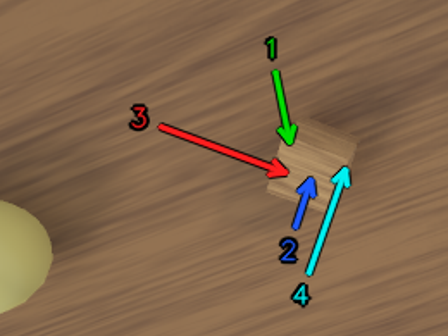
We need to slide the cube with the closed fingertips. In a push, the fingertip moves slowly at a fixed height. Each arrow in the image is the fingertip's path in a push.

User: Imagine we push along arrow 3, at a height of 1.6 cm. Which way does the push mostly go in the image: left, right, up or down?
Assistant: right

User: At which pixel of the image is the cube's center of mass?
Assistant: [315, 163]

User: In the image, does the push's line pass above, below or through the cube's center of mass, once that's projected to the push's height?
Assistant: Below it

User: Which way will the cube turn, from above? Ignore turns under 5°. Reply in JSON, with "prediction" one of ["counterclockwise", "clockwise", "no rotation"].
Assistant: {"prediction": "counterclockwise"}
